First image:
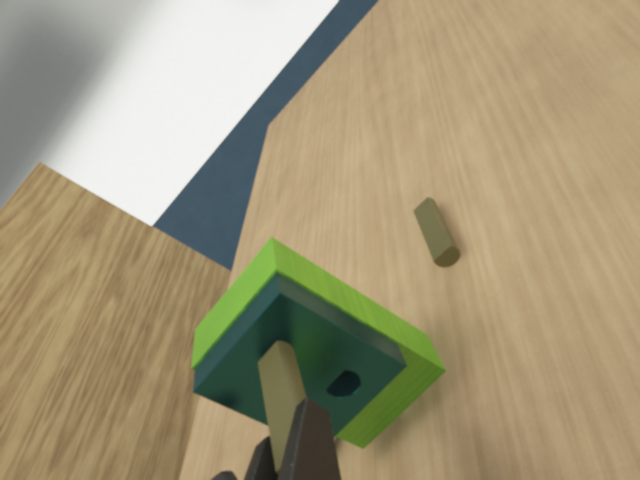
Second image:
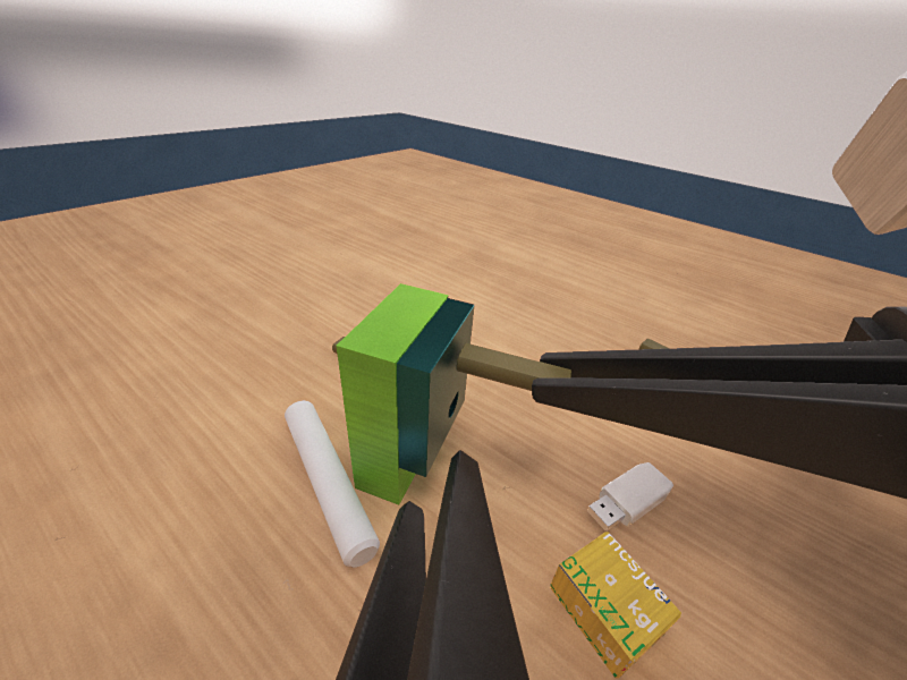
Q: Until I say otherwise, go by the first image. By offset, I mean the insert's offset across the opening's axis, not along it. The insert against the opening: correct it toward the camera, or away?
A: away
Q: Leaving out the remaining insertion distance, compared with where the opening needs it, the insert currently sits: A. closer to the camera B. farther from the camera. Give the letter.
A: A
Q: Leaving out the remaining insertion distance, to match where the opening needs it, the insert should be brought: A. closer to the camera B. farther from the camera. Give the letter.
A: B
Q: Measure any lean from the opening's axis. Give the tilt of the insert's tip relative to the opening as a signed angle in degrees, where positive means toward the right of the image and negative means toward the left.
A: -3.8°
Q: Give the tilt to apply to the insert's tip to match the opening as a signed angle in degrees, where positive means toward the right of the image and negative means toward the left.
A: +3.8°
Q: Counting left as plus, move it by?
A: -21.4 mm
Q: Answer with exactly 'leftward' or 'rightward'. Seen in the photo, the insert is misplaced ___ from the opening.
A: leftward
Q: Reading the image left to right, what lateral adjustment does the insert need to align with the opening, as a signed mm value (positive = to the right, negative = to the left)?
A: +21.4 mm
